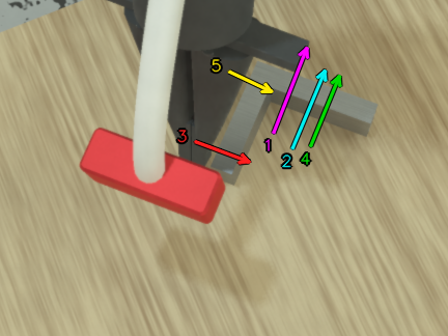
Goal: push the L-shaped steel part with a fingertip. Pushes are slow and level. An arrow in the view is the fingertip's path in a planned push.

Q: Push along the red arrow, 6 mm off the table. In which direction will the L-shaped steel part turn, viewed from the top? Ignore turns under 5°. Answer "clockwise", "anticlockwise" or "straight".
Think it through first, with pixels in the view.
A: The push goes from (195, 141) to (248, 161).
In the view, it goes mostly right.
The center of mass is at (282, 113).
The push's line passes below the center of mass.
Pushing right, below the center of mass, turns it counterclockwise.
Answer: anticlockwise
